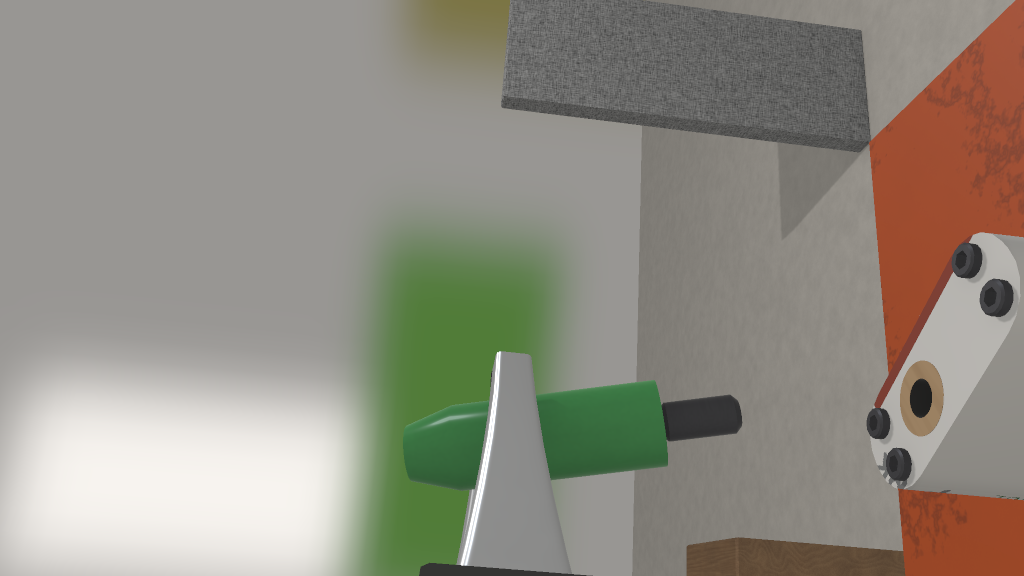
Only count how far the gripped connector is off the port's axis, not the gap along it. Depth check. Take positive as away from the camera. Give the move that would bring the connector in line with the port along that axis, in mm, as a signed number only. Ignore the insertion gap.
+3.2
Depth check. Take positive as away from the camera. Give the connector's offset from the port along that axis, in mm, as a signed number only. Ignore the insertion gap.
-3.2
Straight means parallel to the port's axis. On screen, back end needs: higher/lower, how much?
Higher, 12.8°
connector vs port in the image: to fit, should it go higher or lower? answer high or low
high
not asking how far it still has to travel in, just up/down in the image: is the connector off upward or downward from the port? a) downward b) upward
a
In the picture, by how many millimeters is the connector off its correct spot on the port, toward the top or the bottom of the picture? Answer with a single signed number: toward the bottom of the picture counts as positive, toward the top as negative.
+4.7 mm
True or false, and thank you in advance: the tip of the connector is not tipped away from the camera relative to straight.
True
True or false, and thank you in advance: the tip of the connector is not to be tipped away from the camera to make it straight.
False
